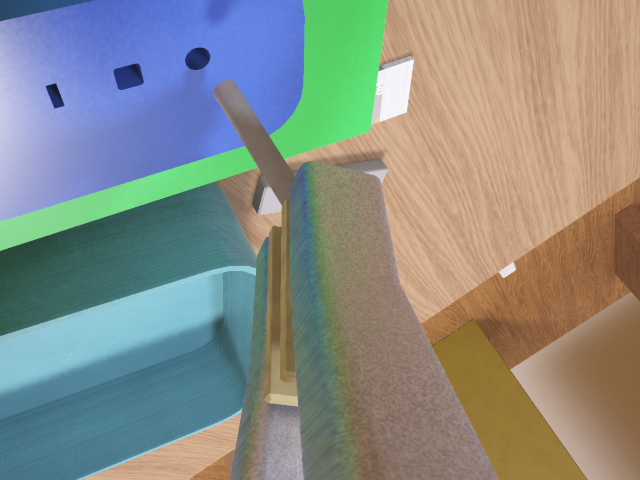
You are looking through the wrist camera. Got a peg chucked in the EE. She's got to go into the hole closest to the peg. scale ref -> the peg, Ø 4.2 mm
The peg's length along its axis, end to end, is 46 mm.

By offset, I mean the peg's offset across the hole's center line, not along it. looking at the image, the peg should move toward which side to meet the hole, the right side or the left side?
the left side
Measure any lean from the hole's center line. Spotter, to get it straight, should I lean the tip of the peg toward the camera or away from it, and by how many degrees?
Away from the camera, 8.1°
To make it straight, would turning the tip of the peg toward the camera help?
No
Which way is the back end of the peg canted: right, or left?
It's canted right.
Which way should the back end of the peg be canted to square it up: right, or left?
It should be canted left.
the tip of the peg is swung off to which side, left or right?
left
